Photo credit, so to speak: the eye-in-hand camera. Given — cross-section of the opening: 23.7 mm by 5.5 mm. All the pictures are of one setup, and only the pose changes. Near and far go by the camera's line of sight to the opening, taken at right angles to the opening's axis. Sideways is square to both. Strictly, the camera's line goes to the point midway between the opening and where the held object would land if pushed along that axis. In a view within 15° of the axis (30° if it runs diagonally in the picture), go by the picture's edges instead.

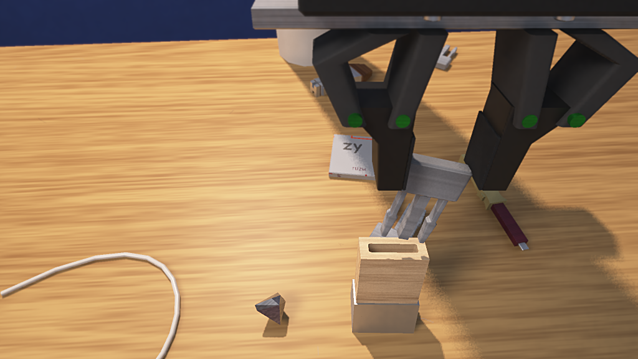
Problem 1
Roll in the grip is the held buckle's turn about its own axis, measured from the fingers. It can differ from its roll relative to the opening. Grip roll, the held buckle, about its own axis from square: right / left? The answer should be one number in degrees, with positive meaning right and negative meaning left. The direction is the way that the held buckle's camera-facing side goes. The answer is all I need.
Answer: 0.2

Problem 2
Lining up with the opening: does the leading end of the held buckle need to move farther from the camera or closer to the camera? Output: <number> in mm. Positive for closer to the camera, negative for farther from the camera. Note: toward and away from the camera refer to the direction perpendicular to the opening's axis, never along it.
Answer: -2.5
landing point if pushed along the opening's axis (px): (398, 253)
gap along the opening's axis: 11.6 mm

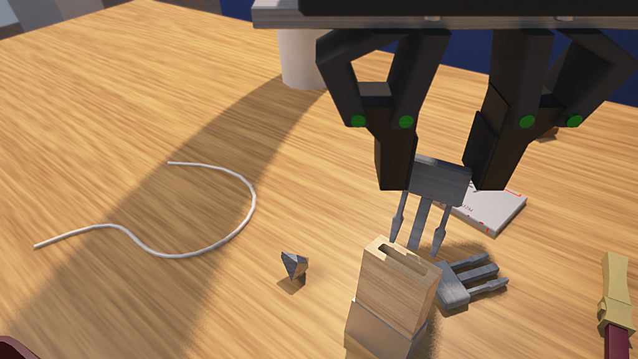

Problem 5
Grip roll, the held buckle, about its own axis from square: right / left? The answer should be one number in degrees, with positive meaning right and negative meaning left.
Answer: -24.6

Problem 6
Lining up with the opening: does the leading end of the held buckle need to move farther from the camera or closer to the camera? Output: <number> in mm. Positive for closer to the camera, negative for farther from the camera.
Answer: 4.5
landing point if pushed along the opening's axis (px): (410, 254)
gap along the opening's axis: 4.2 mm

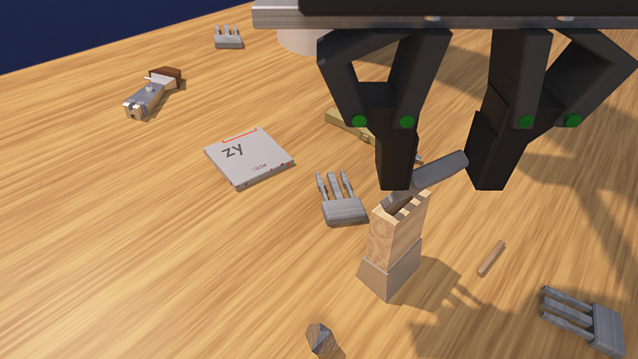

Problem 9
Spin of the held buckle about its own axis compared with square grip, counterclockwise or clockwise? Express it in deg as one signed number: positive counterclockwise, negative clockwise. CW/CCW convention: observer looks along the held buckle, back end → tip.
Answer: 26.3
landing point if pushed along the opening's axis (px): (398, 200)
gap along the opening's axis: 2.1 mm

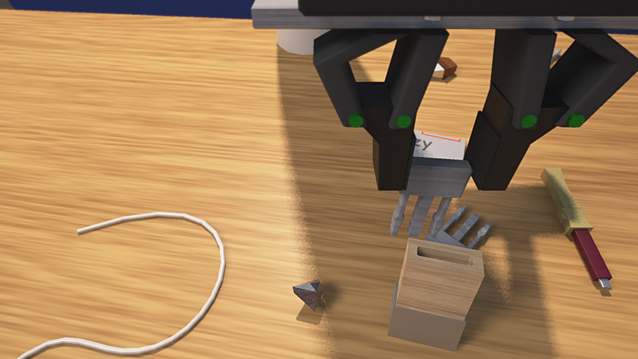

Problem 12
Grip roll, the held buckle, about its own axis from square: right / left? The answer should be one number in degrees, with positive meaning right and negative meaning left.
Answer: 0.0

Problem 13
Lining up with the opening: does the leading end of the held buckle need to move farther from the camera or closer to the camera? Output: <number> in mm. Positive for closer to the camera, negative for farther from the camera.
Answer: 5.7
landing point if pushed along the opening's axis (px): (411, 235)
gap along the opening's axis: 1.5 mm
